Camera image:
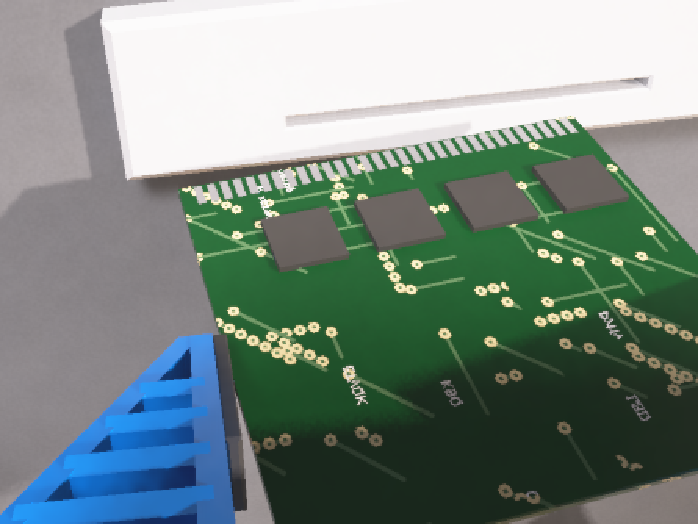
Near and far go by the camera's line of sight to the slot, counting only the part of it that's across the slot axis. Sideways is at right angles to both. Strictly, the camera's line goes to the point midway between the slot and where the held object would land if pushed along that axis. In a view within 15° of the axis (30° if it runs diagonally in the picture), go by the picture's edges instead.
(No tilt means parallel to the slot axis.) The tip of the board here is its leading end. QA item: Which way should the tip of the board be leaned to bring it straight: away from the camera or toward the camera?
The tip should be leaned 17.6° away from the camera.
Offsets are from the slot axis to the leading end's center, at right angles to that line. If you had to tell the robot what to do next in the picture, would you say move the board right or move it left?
I'd say move it right.
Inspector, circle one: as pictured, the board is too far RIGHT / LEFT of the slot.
Left
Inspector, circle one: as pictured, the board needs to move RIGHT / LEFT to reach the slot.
Right
